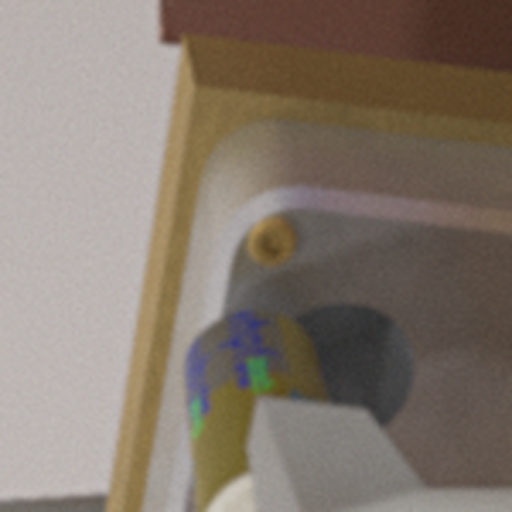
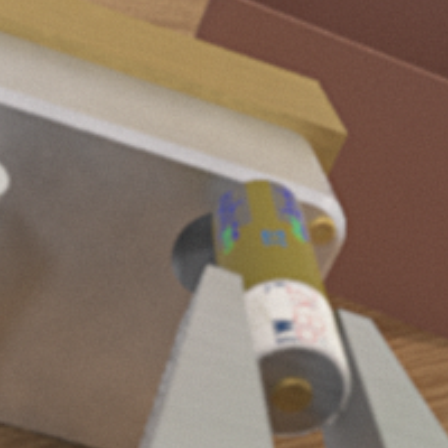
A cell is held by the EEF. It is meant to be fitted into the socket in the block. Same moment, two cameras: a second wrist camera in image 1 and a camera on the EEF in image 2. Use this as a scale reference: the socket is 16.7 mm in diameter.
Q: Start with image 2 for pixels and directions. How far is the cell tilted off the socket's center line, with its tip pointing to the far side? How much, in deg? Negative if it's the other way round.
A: 1.1

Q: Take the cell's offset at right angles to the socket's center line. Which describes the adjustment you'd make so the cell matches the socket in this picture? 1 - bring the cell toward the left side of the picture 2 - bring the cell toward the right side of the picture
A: 1

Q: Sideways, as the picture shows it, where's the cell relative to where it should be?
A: Too far right

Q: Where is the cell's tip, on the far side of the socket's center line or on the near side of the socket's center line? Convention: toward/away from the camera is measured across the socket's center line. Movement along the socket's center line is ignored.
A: Near side

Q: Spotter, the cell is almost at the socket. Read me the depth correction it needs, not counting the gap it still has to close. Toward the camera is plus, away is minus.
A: -7.3 mm

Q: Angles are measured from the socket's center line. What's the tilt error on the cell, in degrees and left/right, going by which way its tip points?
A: 2.8° right

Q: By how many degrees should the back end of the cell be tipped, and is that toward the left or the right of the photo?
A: 2.8°, toward the right.
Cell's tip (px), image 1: (249, 371)
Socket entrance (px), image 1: (336, 376)
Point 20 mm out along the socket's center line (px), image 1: (361, 452)
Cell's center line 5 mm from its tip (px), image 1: (253, 392)
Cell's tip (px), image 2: (256, 219)
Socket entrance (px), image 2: (220, 256)
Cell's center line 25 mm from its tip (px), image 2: (271, 294)
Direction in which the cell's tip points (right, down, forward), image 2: [0.06, -0.56, 0.82]
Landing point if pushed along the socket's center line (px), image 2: (252, 205)
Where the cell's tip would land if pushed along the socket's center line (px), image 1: (245, 352)

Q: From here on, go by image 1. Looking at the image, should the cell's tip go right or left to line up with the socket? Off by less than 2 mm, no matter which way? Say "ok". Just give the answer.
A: Right

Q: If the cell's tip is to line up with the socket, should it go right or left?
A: Right
